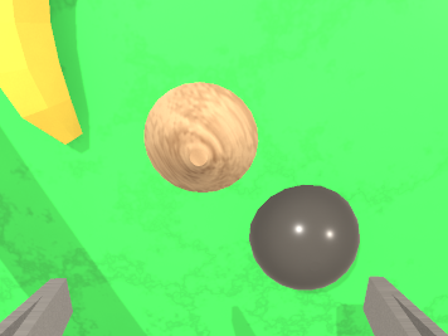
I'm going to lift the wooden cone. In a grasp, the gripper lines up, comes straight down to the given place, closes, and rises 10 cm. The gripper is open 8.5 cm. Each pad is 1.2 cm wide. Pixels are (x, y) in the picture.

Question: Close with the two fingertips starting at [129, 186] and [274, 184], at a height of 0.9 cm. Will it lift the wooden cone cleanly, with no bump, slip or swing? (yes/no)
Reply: no
